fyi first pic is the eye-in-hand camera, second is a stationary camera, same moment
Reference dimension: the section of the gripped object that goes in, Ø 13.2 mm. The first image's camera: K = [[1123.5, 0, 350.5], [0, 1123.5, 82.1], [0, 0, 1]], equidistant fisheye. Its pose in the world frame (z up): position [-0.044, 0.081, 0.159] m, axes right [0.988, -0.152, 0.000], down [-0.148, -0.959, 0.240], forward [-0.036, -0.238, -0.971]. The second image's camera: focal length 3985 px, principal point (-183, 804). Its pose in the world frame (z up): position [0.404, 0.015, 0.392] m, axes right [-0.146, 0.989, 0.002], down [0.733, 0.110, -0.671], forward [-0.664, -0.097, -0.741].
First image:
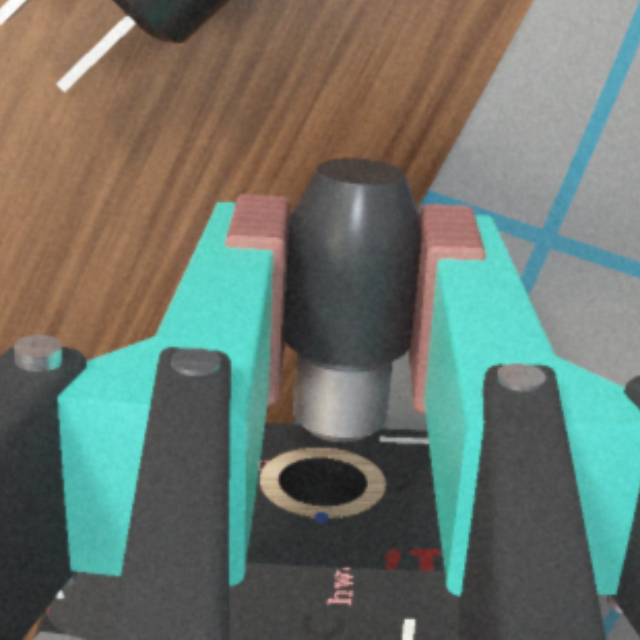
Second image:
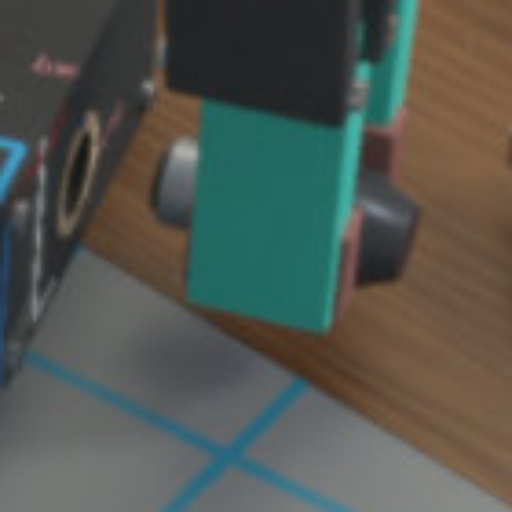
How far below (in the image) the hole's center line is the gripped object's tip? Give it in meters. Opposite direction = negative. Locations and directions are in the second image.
-0.0023
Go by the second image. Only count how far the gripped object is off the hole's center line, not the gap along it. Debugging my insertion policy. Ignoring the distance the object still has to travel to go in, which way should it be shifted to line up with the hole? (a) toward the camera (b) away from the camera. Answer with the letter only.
b
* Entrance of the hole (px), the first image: (322, 481)
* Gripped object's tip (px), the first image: (339, 425)
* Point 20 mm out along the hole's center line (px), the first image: (329, 365)
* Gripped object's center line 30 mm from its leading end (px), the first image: (356, 228)
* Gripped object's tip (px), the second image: (159, 177)
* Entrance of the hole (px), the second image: (78, 174)
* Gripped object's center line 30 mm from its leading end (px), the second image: (356, 229)
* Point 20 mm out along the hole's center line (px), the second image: (207, 204)
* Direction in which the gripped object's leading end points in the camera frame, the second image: [-0.93, -0.29, 0.23]
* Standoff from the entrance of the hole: 0.0128 m
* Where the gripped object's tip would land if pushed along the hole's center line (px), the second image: (75, 157)
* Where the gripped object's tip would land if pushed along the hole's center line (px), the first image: (334, 498)
